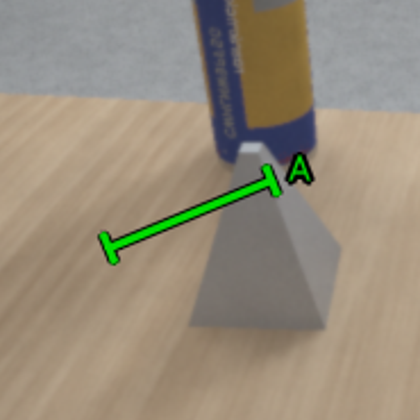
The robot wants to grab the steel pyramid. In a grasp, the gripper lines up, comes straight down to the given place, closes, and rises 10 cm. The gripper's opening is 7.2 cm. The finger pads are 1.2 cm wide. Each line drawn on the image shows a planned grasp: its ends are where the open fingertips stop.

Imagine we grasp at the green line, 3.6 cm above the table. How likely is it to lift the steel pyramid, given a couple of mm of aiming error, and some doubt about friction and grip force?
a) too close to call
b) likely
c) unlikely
c
